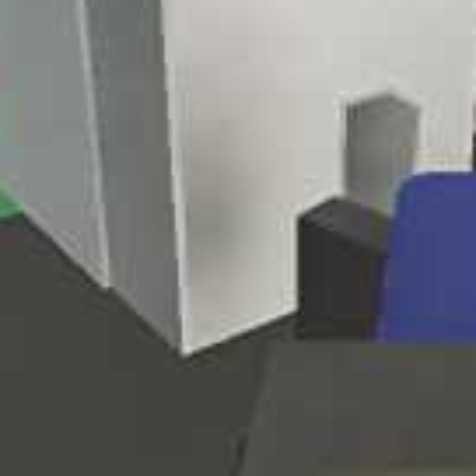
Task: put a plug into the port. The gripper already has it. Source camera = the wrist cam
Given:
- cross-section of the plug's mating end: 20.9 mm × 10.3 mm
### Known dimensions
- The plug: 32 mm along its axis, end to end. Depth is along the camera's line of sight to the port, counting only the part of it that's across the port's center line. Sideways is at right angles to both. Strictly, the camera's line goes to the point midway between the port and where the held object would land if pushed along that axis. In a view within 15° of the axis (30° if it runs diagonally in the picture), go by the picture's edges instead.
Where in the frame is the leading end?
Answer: (325, 280)
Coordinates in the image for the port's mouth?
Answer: (380, 173)
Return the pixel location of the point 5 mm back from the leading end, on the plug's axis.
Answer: (360, 295)
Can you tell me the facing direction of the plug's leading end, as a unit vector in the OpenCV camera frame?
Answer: [-0.84, -0.29, 0.46]
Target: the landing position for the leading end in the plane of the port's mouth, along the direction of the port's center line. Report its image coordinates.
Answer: (261, 232)
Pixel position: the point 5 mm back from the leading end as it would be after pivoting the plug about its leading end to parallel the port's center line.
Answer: (352, 300)
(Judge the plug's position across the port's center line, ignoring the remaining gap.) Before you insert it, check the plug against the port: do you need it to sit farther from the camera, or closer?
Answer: Farther
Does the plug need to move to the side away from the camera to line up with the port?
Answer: Yes
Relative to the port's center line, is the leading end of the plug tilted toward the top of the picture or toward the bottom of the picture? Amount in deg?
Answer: down, 10 degrees
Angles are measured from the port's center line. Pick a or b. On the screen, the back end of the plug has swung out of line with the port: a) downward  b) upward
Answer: b
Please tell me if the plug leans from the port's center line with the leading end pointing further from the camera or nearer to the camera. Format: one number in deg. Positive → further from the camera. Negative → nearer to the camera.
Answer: -10
